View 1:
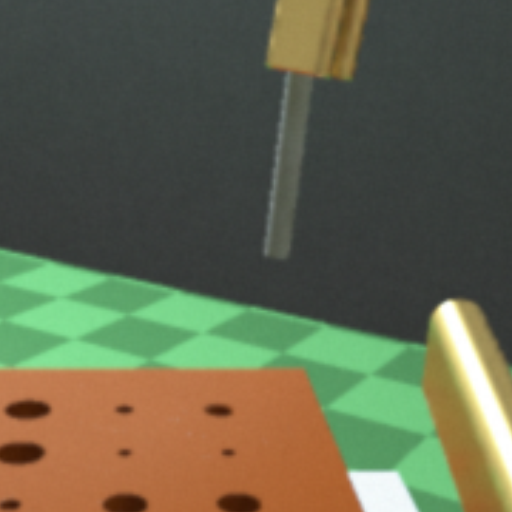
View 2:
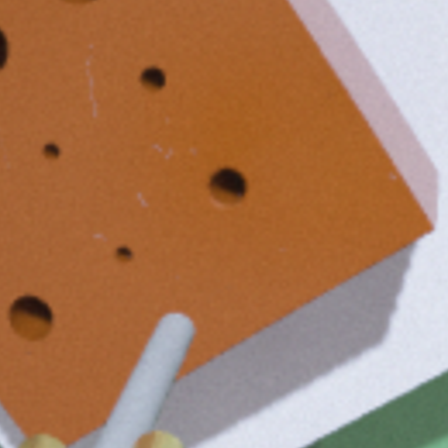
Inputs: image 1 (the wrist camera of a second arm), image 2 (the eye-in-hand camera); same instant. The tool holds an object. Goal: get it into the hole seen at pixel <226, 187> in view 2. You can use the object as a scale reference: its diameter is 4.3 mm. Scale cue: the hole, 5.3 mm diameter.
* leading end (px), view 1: (276, 254)
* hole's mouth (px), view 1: (219, 409)
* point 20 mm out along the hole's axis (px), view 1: (223, 311)
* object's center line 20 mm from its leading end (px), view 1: (291, 140)
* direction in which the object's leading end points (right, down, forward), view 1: [-0.09, 0.93, 0.36]
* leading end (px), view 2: (175, 330)
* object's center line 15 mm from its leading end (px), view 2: (149, 386)
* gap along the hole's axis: 3.2 cm
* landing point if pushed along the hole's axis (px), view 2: (230, 255)
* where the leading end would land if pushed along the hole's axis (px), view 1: (266, 420)
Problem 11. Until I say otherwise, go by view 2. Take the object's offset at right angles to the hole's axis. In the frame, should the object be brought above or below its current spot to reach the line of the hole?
Above
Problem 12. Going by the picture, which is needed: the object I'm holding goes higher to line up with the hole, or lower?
higher
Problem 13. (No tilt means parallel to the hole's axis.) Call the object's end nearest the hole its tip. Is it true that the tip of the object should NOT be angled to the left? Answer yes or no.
yes
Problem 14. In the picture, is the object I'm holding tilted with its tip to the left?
Yes
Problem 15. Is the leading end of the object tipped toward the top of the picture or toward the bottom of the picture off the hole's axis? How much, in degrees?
3 degrees up
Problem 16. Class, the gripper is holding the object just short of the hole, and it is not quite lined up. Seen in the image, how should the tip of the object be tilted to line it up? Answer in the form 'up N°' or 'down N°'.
down 3°
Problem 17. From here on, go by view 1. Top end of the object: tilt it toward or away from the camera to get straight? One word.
toward
